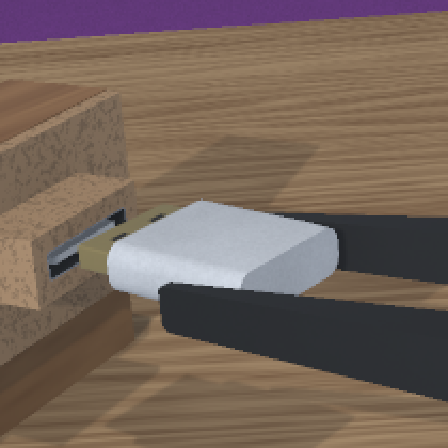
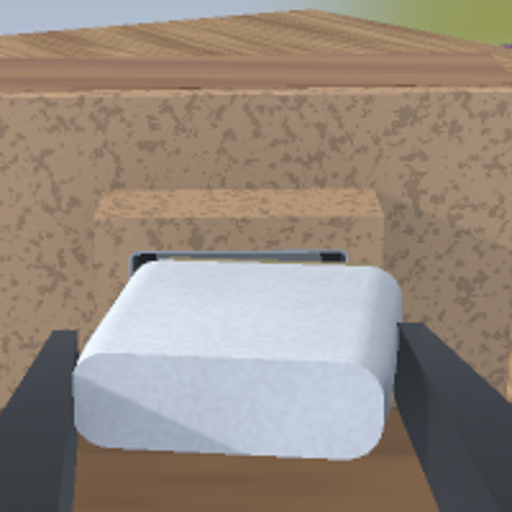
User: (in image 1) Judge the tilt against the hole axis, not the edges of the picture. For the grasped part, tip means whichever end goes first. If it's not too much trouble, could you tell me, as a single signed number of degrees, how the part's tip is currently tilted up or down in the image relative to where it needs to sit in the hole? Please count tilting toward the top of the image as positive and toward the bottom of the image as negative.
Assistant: +4°

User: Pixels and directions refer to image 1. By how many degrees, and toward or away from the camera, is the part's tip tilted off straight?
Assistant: 7 degrees, away from the camera.

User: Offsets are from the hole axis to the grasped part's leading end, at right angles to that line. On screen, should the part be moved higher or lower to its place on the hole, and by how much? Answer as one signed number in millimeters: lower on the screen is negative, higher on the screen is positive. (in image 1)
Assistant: -2.6 mm

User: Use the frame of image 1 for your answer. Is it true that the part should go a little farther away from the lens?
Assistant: No
